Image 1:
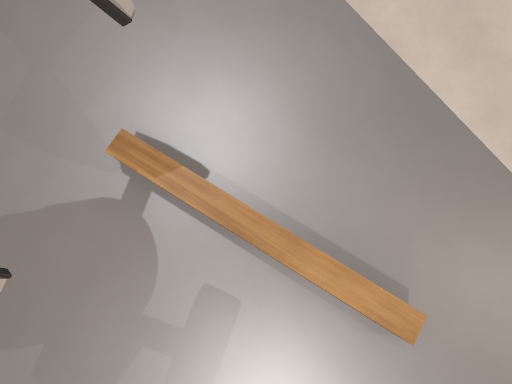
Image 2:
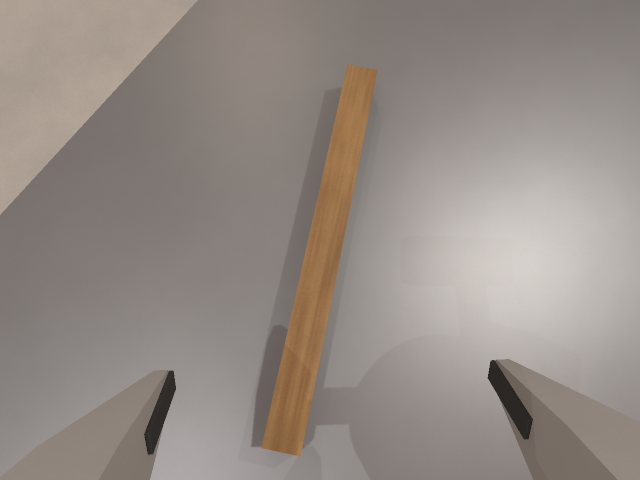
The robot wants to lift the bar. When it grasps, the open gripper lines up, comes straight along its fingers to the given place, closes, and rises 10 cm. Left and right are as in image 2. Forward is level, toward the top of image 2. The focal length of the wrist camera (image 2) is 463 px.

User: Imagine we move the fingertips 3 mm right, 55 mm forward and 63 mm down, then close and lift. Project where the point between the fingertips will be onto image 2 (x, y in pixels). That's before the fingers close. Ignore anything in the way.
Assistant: (330, 256)

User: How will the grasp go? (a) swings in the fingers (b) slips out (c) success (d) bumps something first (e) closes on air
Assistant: e

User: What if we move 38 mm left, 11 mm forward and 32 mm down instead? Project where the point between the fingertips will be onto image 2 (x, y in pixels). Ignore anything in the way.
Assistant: (226, 345)

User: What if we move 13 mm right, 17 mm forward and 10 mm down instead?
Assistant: (371, 320)
